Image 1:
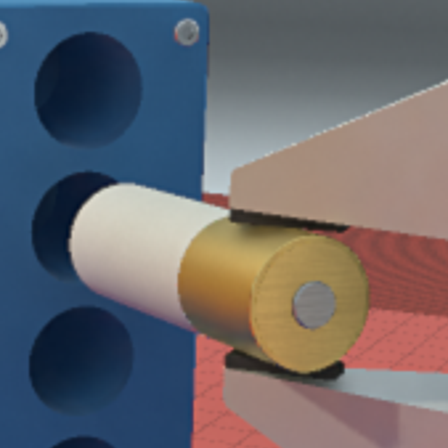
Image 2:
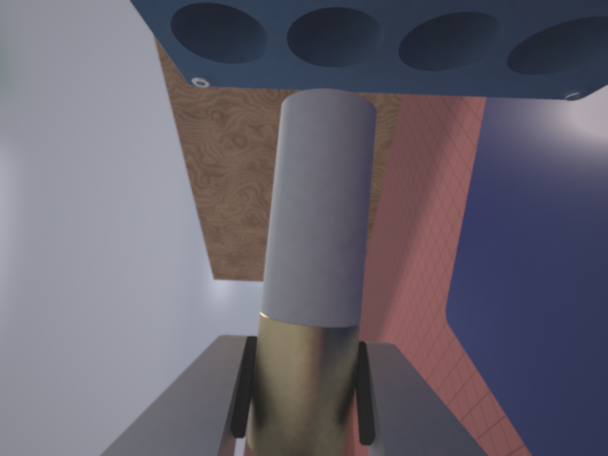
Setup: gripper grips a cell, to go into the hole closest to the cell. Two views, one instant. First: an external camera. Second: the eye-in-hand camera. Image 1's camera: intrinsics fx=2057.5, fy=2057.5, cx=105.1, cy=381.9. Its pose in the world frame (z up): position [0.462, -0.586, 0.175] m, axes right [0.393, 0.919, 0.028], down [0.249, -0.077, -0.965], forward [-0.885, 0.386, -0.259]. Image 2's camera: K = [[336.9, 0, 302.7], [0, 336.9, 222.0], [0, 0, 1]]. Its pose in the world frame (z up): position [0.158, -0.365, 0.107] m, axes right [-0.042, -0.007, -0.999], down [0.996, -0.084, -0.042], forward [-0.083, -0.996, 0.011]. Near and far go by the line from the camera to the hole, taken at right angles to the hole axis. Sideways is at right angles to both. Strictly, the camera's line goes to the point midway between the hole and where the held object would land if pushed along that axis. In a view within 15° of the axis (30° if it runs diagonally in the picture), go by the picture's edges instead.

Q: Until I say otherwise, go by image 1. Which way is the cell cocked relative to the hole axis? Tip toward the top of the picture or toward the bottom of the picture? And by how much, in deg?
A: Down, 3 deg
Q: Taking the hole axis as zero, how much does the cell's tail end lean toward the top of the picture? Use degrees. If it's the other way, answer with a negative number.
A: 3
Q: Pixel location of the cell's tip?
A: (122, 241)
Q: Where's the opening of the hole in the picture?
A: (85, 228)
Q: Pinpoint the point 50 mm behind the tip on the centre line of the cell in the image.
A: (250, 283)
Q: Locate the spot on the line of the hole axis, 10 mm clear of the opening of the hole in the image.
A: (105, 238)
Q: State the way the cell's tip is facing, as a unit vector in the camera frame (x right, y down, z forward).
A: [-0.40, -0.20, 0.90]
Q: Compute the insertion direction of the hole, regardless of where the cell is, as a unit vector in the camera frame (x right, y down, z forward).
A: [-0.39, -0.25, 0.89]
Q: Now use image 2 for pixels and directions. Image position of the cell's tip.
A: (328, 110)
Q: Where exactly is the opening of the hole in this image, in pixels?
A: (334, 41)
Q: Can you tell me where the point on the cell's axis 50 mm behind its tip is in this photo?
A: (307, 340)
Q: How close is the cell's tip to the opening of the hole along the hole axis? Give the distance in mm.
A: 16.5 mm
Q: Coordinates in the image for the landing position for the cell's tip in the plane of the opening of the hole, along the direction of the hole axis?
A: (331, 39)
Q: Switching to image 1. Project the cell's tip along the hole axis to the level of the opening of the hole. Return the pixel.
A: (87, 224)
